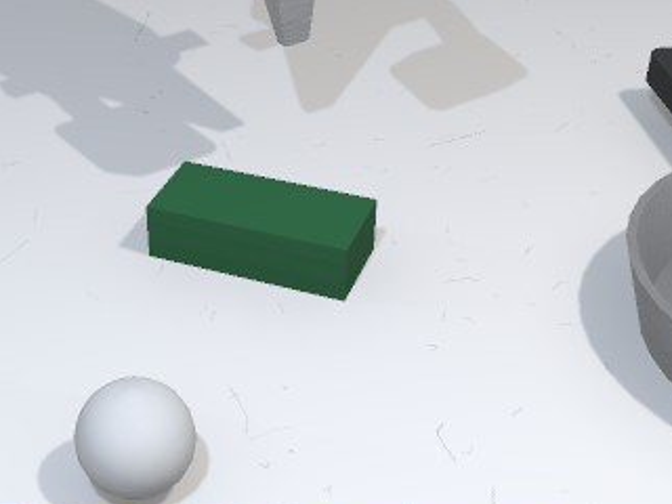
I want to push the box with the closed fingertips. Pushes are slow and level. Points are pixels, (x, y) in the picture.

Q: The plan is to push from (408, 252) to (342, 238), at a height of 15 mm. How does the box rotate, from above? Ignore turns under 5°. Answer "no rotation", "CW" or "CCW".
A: no rotation
